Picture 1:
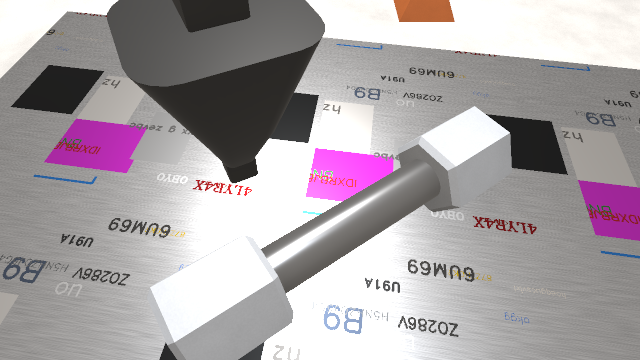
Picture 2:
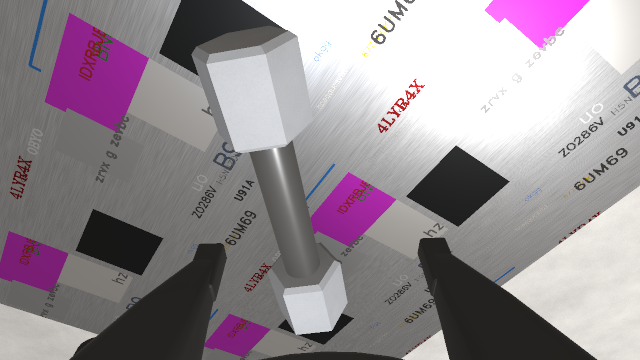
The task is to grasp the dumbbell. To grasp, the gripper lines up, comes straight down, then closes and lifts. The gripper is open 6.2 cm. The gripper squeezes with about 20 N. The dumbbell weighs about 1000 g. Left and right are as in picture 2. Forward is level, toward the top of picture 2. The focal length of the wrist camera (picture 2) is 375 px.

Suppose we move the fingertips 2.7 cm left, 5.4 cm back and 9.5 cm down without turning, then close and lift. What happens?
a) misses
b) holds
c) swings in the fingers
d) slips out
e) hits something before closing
b
